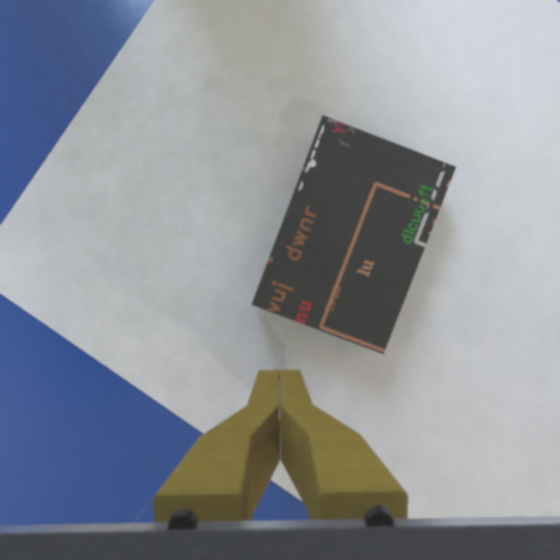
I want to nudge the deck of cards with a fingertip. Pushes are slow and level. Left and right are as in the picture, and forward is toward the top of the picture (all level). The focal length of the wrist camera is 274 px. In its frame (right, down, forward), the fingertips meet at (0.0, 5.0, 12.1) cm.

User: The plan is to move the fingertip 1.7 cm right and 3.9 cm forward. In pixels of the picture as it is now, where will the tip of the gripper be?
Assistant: (319, 303)

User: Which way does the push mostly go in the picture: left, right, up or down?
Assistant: up

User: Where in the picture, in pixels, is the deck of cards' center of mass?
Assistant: (348, 238)

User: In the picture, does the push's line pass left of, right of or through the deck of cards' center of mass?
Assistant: Through it

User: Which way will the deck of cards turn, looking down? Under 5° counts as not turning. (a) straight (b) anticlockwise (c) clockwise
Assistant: a
